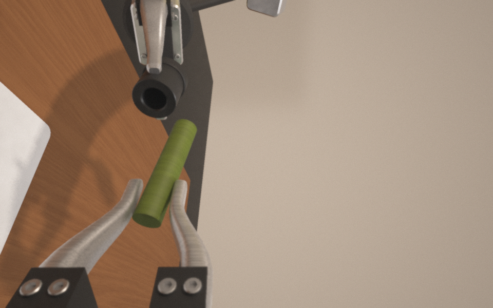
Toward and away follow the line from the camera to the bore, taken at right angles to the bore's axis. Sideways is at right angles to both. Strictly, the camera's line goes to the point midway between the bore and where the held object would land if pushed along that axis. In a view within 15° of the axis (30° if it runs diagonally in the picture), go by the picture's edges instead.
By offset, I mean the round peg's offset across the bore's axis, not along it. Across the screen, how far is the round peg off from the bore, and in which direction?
24.5 mm to the right
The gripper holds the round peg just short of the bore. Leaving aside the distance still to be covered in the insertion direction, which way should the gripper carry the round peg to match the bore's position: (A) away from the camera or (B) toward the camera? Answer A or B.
B
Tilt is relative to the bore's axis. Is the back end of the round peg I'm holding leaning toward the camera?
No.
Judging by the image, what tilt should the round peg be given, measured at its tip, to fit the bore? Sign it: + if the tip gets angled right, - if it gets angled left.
-2°
